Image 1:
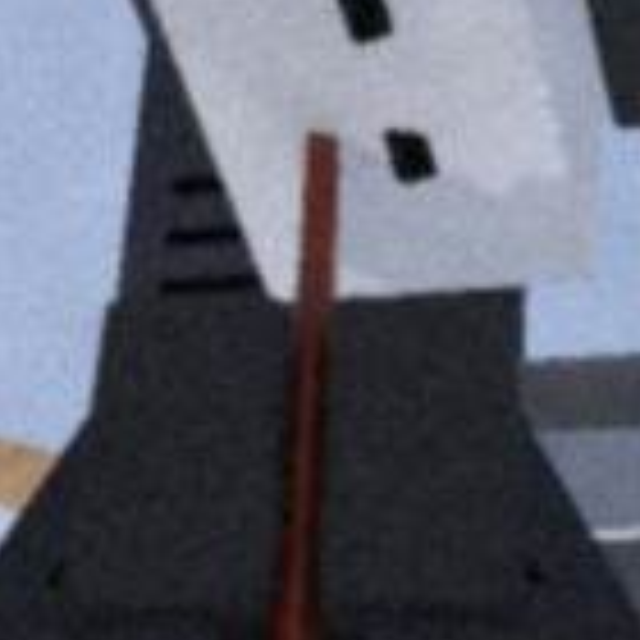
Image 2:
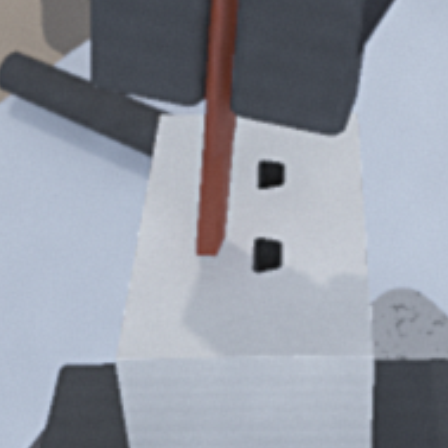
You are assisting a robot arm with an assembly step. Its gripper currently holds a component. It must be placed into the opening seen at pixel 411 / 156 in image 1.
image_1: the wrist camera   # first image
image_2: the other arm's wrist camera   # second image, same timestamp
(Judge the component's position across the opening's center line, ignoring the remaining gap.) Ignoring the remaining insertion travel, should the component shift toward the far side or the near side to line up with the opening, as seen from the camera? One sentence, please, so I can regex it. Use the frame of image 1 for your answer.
It should shift toward the near side.
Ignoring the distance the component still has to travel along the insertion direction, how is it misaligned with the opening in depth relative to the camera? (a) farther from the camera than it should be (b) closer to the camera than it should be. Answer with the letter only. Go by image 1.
a
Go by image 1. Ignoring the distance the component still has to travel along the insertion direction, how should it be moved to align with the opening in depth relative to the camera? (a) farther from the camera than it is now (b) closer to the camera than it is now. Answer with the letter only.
b
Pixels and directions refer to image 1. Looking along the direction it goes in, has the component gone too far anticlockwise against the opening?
No
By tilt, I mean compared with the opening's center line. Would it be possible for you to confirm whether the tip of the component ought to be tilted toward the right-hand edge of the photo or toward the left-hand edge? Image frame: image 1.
It ought to be tilted toward the right-hand edge.
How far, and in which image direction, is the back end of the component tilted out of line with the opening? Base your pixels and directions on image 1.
5.3° to the right
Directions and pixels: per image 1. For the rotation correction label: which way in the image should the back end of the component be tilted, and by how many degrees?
Left, 5.3°
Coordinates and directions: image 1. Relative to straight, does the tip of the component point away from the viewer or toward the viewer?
away
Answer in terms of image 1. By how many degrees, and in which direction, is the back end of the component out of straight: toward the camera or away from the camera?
5.3°, toward the camera
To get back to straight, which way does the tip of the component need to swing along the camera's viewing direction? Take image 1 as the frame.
Toward the camera
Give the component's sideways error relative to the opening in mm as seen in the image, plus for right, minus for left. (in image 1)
-5.0 mm
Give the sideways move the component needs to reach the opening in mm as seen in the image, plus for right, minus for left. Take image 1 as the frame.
+5.0 mm
